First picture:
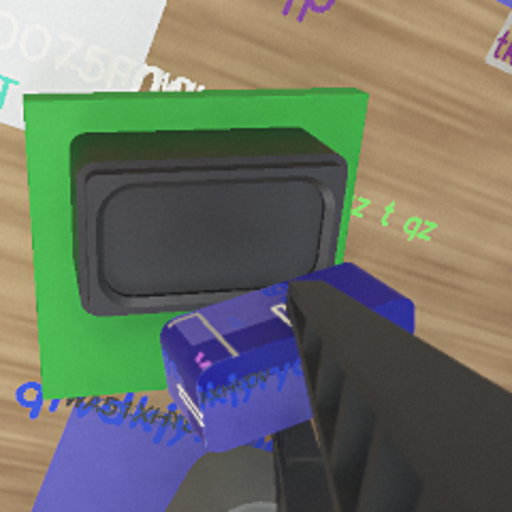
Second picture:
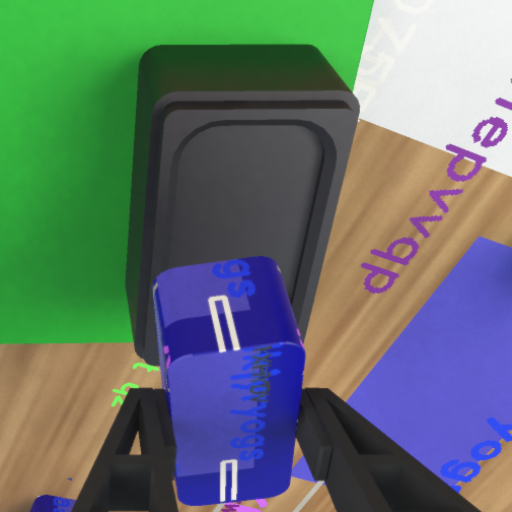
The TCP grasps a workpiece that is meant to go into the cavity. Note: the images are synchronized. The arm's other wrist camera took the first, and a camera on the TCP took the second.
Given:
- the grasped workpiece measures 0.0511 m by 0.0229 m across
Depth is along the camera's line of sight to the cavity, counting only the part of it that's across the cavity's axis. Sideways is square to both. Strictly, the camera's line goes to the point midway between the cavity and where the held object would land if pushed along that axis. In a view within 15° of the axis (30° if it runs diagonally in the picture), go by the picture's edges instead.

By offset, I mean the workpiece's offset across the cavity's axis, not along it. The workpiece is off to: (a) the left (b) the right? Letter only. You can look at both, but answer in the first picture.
b
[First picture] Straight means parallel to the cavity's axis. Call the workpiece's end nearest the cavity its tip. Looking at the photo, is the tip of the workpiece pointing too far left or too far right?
It's pointing too far left.
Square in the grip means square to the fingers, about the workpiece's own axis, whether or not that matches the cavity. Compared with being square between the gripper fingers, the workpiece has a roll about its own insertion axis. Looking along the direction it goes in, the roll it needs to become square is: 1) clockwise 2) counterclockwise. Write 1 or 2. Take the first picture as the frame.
1
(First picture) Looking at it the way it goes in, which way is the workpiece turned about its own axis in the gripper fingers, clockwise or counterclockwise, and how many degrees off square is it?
9° counterclockwise
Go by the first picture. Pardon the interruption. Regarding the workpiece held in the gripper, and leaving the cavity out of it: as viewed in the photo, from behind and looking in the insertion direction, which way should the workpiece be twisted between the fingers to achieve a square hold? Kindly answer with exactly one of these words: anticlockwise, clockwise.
clockwise
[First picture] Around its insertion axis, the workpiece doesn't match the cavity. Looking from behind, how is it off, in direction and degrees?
Counter-clockwise by 9°
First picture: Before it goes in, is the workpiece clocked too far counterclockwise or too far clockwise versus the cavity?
counterclockwise
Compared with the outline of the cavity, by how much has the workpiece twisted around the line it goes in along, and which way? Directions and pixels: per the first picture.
Anticlockwise, 9°.
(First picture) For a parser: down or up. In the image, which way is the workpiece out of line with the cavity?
down
